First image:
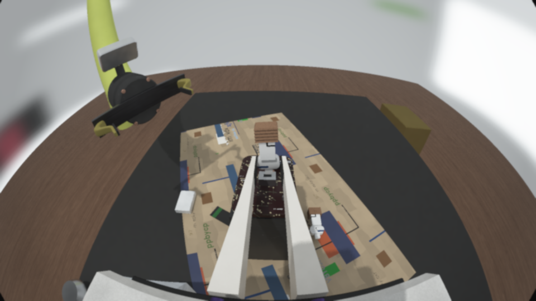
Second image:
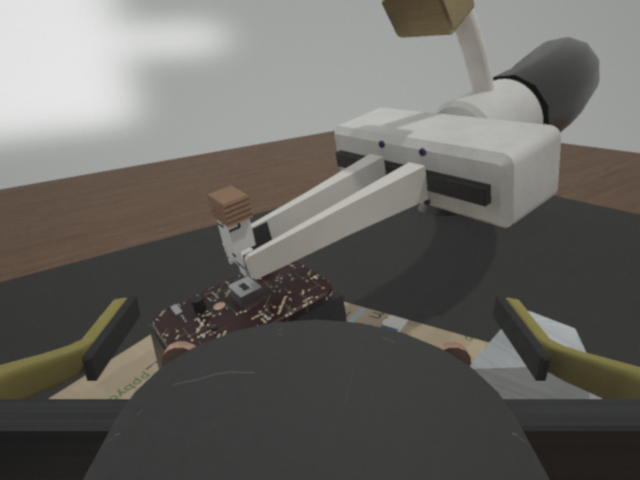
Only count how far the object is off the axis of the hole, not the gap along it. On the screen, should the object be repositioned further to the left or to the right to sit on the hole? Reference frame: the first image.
It should be repositioned further to the left.
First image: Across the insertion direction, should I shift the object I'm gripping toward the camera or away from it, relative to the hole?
I should shift it away from the camera.
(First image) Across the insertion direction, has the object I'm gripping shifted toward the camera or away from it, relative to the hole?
It has shifted toward the camera.
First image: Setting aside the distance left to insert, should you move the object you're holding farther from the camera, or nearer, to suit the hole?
Farther
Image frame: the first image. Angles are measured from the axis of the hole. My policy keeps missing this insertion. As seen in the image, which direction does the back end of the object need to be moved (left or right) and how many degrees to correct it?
Right, 3.9 degrees
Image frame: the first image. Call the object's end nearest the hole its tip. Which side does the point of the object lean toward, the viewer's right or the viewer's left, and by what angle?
The viewer's right, 3.9°
